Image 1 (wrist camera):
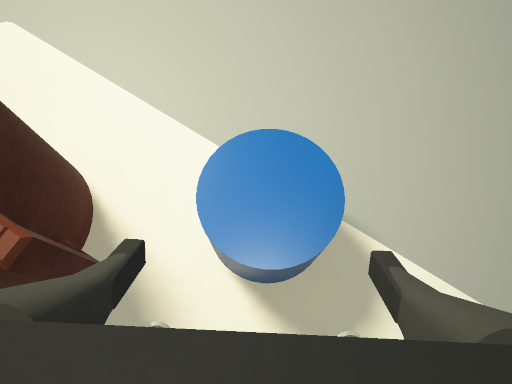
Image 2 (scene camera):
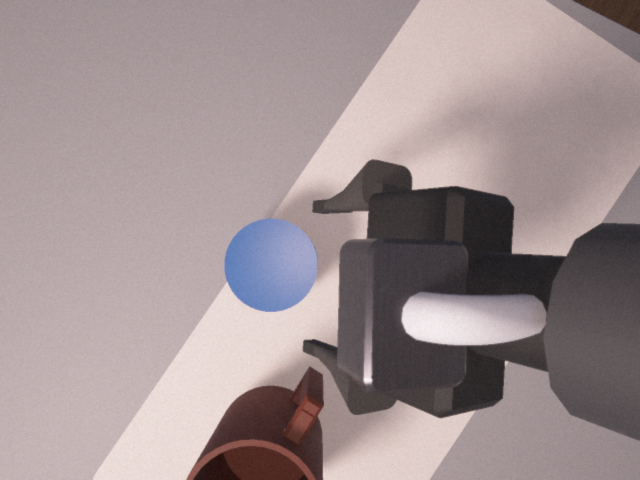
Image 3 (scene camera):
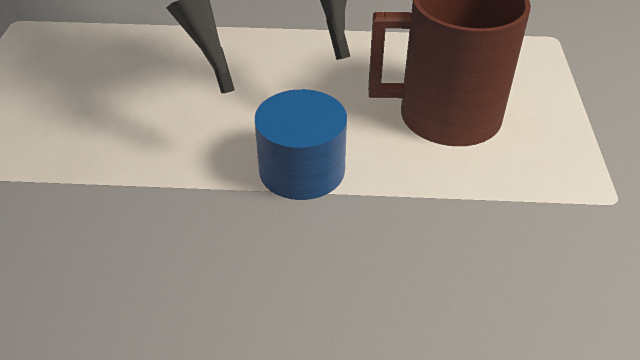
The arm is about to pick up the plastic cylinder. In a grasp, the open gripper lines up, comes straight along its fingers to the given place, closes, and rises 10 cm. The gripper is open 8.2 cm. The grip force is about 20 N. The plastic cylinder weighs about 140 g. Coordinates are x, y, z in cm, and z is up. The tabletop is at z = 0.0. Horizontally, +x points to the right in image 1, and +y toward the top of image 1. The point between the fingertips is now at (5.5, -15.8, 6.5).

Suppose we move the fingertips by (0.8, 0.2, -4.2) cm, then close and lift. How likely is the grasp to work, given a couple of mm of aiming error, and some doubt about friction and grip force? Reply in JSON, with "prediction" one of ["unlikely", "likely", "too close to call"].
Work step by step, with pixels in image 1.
Open fingertips: (187, 263) and (360, 272)
Their height above the table: 2.3 cm
Way in: clear.
The fingers overlap it by 1.3 cm from their tips.
They only catch its edge, so the first finger pushes it aside.
Answer: {"prediction": "unlikely"}

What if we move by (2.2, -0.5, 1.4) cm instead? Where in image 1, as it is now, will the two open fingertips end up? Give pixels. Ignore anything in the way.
(199, 259) and (450, 271)

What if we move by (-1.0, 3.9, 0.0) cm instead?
(130, 155) and (334, 164)

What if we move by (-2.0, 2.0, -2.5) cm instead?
(120, 219) and (303, 227)

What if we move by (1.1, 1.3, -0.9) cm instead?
(181, 223) and (386, 232)

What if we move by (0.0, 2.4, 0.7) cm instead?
(146, 183) and (368, 193)

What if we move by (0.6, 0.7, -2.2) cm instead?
(174, 245) and (366, 254)

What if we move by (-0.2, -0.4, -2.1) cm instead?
(153, 271) and (350, 281)
